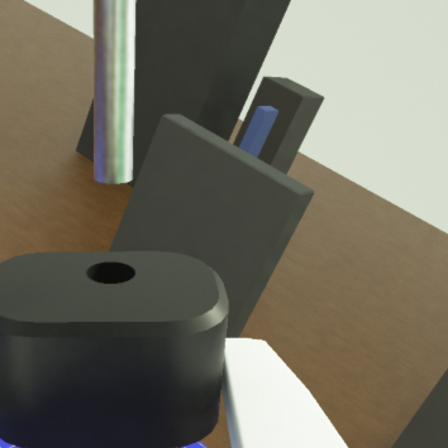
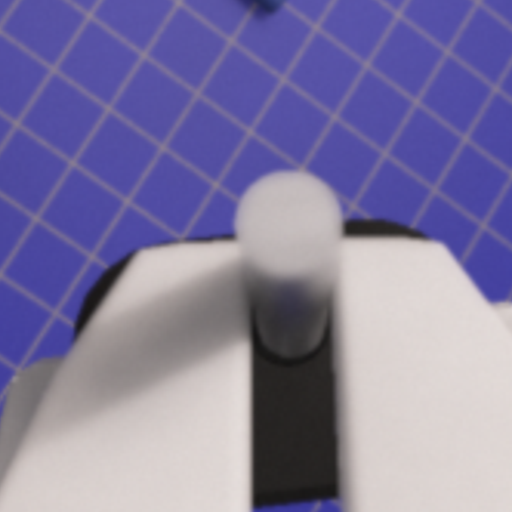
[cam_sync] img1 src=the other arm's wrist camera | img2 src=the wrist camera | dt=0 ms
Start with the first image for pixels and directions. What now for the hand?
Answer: Swing the grasped cylinder's rear end 4.6 deg to the near side, pivoting on its tip. Then push it straight in.
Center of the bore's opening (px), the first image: (110, 272)
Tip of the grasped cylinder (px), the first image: (113, 178)
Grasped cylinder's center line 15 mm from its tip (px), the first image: (114, 26)
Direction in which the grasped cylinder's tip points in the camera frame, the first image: [0.00, 0.89, 0.46]
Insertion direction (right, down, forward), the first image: [0.00, 0.85, 0.53]
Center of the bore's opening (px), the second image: (287, 325)
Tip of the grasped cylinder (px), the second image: (291, 324)
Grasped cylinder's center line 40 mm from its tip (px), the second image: (289, 239)
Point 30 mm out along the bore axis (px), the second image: (287, 321)
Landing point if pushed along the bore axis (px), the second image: (291, 325)
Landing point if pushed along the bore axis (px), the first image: (112, 272)

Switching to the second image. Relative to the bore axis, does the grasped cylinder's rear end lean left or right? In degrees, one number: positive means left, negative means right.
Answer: 0.2
